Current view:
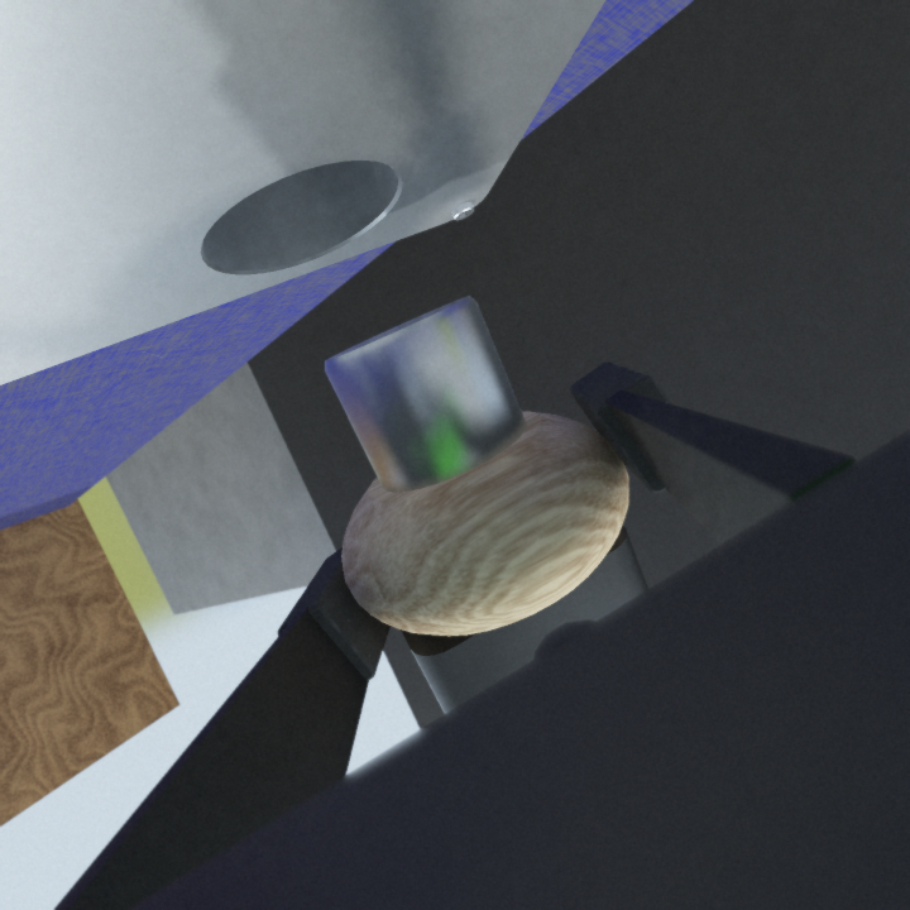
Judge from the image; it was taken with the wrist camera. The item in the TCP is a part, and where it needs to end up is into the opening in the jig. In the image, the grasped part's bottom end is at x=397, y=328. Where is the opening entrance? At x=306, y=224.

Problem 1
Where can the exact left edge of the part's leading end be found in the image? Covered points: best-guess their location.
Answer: x=325, y=360
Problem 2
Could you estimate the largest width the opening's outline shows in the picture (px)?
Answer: 207 px
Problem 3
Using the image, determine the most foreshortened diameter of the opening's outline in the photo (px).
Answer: 84 px
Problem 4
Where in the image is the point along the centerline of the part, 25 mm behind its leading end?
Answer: x=452, y=451
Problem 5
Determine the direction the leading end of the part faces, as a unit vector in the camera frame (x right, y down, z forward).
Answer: [-0.40, -0.88, -0.26]
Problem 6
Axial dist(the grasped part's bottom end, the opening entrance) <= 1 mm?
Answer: no
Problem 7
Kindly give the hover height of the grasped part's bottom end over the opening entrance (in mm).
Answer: 20 mm
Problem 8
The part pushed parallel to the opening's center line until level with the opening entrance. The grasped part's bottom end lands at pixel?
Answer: x=350, y=225
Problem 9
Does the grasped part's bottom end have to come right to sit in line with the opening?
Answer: no
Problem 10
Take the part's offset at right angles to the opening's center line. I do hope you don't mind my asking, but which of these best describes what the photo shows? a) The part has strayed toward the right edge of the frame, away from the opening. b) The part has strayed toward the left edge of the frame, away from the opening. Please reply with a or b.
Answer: a
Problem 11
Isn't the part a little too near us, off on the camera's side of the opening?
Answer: No
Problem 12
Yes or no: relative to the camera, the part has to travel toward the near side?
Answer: Yes
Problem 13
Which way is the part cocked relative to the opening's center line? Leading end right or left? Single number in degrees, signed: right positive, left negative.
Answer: -0.5
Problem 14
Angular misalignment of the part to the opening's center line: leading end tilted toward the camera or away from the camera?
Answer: toward
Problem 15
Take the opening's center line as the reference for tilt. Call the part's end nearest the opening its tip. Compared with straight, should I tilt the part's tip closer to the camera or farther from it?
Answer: Farther from the camera.
